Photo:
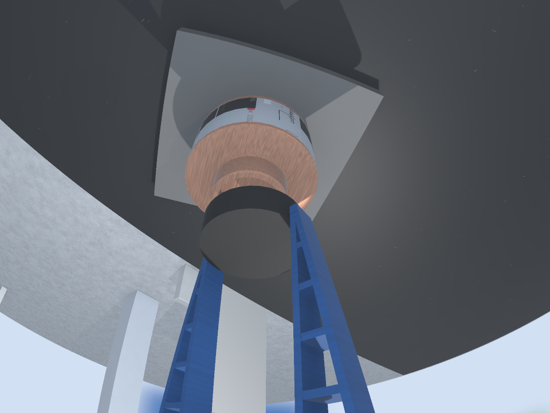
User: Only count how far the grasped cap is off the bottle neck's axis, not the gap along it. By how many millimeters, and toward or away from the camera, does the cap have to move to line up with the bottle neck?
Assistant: 10 mm away from the camera.
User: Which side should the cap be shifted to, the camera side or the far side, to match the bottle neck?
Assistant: The far side, 10 mm.
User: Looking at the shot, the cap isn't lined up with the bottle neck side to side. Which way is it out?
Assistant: Right
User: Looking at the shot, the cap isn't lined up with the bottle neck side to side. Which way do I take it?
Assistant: Left
